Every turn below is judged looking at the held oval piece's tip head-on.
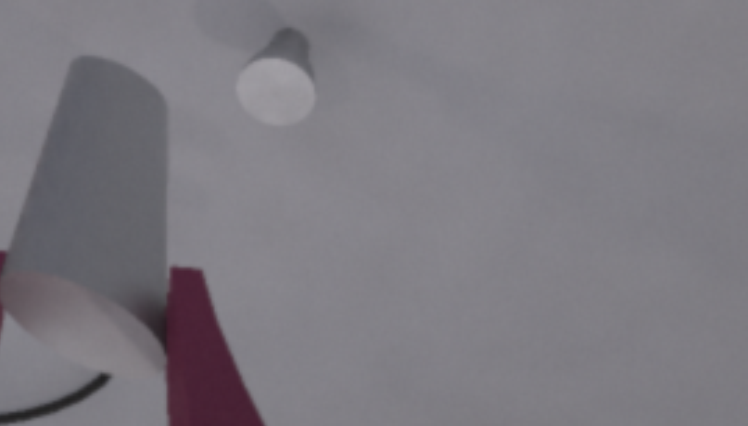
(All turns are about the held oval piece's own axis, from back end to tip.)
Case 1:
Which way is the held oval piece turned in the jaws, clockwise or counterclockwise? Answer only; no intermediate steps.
counterclockwise
